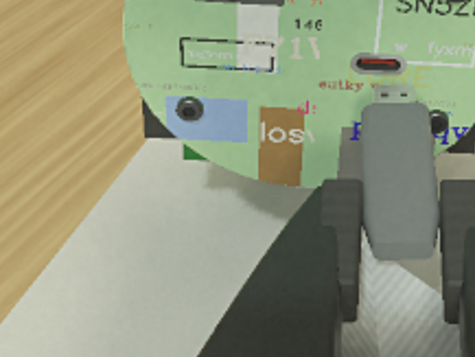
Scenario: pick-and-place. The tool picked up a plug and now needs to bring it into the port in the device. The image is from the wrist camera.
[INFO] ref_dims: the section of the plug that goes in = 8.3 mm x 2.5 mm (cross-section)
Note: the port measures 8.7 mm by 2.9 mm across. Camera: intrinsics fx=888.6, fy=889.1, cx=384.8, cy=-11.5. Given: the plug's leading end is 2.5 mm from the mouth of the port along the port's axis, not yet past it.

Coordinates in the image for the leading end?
(393, 89)

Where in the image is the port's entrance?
(378, 64)

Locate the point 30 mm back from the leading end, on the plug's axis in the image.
(400, 204)

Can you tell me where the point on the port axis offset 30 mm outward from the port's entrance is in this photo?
(382, 174)

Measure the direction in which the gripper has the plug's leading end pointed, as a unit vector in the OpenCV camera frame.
[-0.03, -0.53, 0.85]

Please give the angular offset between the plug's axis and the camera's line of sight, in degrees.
38.5°

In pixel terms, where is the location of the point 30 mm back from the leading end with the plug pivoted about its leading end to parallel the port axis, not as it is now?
(400, 203)

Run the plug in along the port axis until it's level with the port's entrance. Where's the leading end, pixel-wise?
(393, 81)

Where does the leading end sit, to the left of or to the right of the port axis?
right

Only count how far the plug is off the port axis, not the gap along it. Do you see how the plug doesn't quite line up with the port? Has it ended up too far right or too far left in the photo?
It's ended up too far right.

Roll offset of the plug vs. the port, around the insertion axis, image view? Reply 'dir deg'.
ccw 5.8

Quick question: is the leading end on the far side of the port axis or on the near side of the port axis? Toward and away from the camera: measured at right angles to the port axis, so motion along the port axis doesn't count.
far side

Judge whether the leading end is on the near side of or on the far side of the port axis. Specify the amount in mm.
far side, 4.2 mm

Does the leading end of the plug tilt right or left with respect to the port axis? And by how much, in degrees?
right, 0.1°
